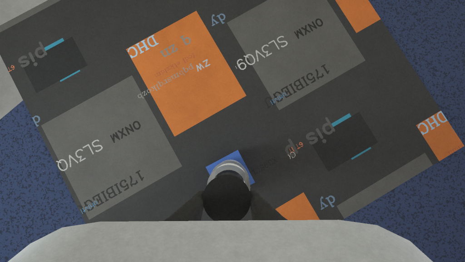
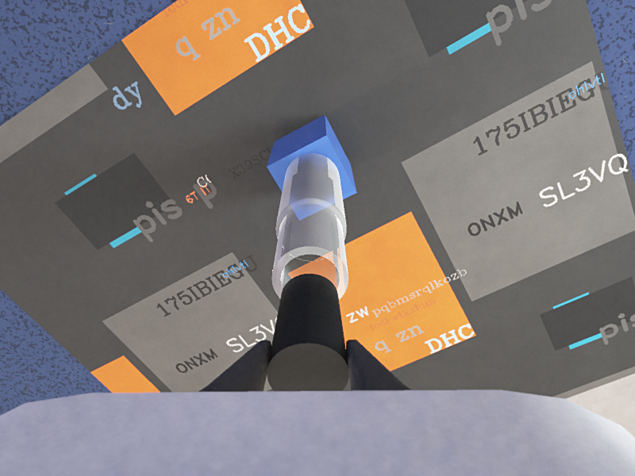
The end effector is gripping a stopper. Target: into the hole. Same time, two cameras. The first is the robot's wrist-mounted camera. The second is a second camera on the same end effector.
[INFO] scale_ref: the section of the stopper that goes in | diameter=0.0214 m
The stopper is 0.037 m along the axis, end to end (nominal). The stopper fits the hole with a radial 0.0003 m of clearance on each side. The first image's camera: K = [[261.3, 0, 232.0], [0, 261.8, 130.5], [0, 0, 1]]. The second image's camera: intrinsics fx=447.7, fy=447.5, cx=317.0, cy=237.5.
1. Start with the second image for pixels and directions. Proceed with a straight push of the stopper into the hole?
Yes. It's lined up and straight, so slide it straight in.
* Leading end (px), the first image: [228, 189]
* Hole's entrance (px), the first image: [228, 186]
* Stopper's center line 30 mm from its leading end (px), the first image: [227, 196]
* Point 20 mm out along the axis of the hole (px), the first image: [227, 191]
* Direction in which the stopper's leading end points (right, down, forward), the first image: [0.00, 0.09, 1.00]
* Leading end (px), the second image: [309, 297]
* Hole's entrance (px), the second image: [310, 279]
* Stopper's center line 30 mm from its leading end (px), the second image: [308, 357]
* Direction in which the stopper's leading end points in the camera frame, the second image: [0.00, -0.46, 0.89]
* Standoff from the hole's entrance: 12 mm
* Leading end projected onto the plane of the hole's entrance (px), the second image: [310, 279]
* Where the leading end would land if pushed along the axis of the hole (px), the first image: [228, 186]
